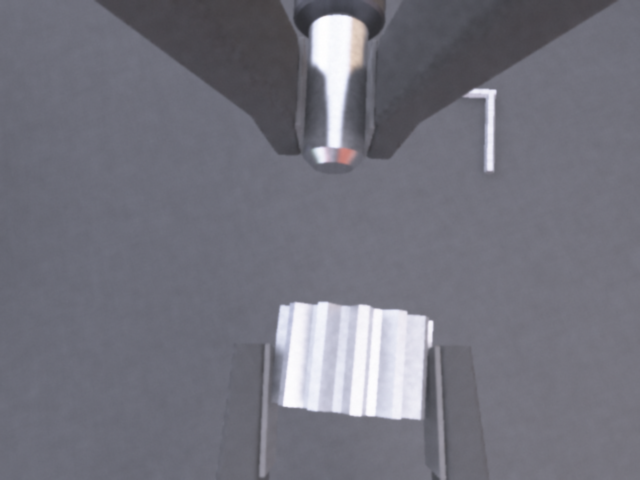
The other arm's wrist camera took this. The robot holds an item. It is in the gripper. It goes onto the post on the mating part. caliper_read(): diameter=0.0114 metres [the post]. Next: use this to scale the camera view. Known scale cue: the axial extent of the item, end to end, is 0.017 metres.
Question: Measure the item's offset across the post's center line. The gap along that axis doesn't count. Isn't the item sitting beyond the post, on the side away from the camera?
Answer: Yes
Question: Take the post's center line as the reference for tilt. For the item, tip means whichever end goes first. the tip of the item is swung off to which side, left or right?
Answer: right
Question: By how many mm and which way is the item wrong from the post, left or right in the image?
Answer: 5 mm right
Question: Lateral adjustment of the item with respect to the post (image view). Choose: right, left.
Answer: Left
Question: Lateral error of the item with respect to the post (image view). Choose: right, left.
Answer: Right
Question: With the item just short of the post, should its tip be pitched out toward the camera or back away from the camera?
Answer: Out toward the camera
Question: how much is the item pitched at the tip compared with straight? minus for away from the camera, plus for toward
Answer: -5°
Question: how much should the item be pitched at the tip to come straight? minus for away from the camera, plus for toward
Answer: +5°
